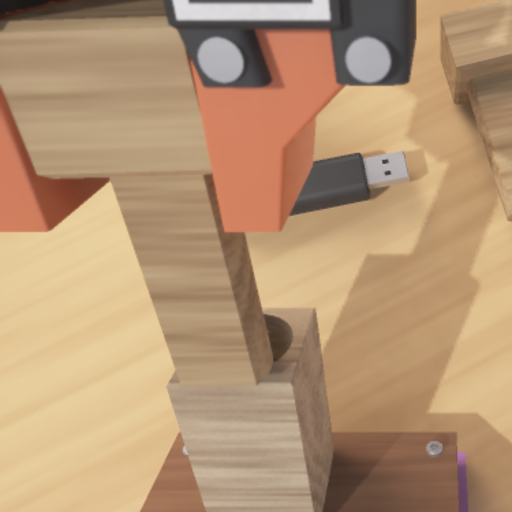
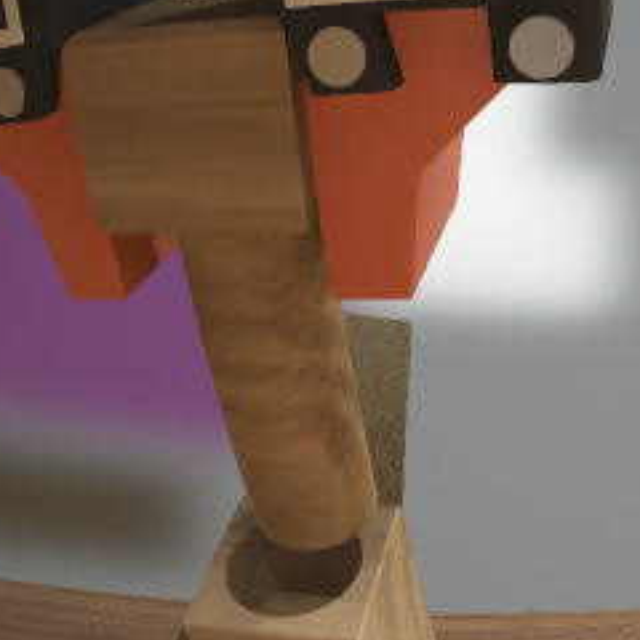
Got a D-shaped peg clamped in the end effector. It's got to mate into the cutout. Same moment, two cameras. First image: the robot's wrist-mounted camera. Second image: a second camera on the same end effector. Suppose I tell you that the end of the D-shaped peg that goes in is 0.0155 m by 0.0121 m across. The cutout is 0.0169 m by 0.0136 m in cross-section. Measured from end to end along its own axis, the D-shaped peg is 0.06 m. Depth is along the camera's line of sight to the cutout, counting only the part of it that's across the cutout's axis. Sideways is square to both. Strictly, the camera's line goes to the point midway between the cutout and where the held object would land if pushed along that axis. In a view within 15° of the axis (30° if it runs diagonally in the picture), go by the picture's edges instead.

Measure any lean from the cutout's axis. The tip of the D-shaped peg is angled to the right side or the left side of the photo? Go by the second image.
It is angled to the left side.
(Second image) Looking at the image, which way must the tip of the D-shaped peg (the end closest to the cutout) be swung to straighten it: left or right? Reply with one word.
right
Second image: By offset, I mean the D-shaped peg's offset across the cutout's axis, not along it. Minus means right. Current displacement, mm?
-4.9 mm
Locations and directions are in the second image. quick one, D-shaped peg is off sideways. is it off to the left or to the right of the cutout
to the right
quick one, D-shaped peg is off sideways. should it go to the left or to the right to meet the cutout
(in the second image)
to the left
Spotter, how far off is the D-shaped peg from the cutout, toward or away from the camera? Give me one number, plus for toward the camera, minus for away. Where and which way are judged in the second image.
-6.8 mm
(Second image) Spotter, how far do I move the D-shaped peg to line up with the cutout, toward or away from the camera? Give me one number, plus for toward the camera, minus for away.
+6.8 mm
